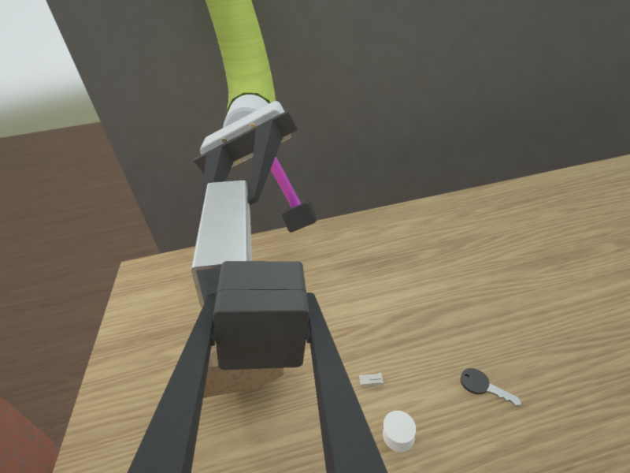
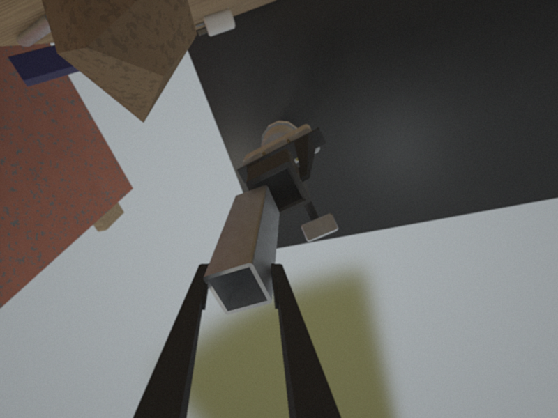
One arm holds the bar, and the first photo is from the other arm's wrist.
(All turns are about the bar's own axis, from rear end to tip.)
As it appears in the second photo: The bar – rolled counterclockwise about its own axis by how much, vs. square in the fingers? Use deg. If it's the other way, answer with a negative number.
26
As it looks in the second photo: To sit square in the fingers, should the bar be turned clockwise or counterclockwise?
clockwise
